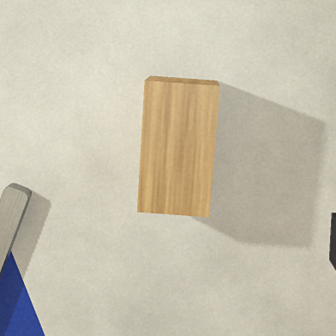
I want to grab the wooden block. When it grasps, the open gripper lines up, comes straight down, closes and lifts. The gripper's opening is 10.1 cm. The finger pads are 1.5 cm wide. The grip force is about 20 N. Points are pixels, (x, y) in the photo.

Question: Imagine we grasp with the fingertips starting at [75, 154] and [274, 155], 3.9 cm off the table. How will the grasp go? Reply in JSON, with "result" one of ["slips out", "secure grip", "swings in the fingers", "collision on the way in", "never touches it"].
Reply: {"result": "never touches it"}
